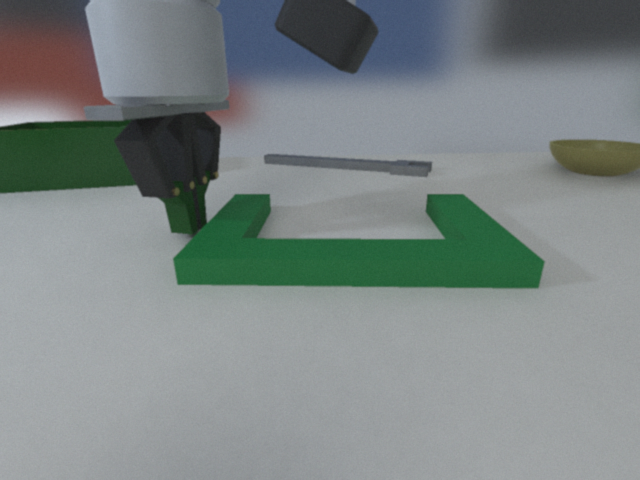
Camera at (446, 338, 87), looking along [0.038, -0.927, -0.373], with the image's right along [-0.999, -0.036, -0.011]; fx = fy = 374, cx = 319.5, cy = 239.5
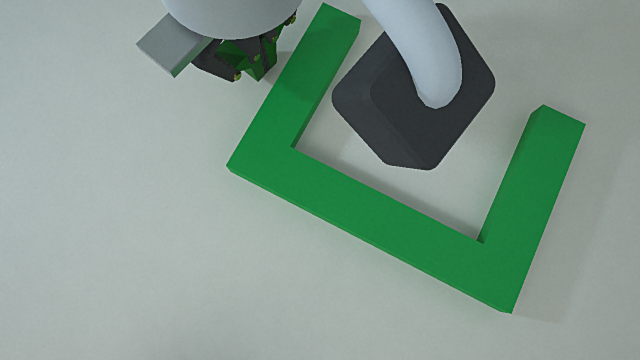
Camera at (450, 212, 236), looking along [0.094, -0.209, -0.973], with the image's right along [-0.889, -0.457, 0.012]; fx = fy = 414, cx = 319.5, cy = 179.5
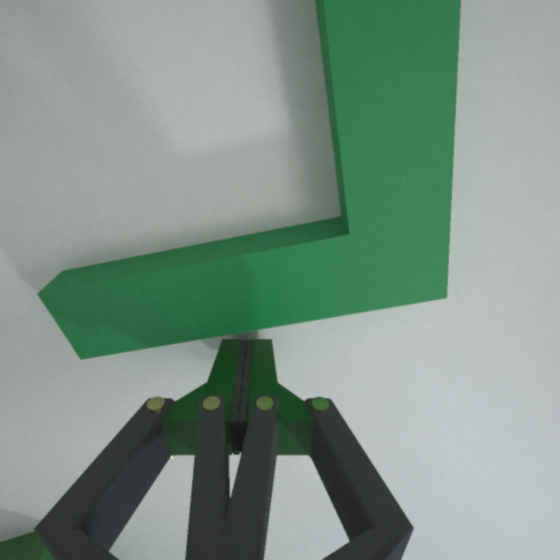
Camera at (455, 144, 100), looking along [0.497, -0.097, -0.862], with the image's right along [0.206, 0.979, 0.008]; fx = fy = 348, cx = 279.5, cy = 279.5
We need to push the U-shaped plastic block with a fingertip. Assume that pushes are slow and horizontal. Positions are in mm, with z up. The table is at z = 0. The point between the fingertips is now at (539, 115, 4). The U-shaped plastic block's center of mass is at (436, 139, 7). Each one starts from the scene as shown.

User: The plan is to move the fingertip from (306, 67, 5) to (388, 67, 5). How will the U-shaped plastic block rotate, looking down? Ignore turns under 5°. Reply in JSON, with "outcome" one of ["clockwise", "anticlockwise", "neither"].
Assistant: {"outcome": "anticlockwise"}

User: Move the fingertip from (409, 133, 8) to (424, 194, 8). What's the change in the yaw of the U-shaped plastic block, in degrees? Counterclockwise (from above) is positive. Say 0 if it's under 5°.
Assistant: -21

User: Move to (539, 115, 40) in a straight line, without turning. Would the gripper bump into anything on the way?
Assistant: No

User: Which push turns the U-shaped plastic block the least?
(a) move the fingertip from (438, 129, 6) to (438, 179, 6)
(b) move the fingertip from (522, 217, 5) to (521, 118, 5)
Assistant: (a)

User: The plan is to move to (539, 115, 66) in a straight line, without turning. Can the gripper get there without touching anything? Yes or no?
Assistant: Yes

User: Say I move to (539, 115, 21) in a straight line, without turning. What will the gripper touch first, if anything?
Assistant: Nothing
